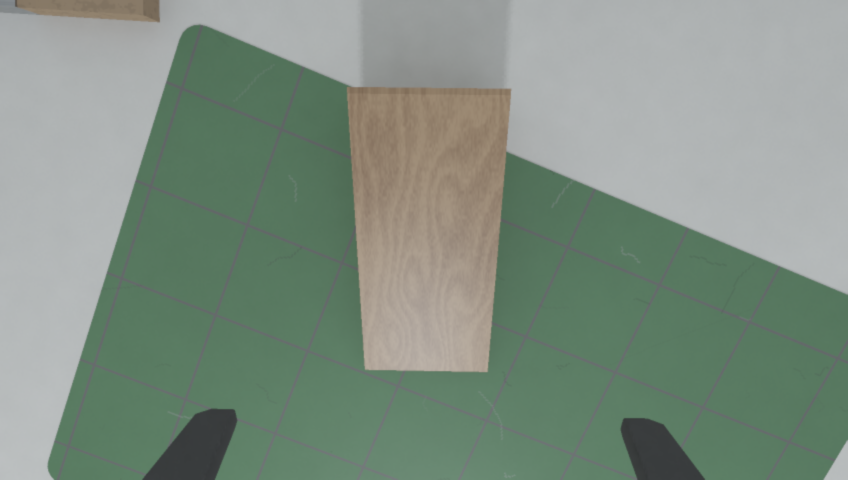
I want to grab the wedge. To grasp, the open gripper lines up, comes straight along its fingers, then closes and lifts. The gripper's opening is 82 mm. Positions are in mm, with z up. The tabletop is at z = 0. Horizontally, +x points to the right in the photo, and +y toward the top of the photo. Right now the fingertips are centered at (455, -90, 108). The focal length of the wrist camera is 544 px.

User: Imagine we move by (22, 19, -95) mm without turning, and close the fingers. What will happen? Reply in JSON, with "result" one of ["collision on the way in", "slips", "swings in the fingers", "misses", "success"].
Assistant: {"result": "collision on the way in"}

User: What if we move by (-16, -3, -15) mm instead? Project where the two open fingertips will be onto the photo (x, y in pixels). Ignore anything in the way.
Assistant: (193, 395) and (533, 403)

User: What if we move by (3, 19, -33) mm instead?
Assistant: (285, 288) and (593, 294)

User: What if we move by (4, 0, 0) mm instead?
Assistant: (253, 415) and (639, 424)
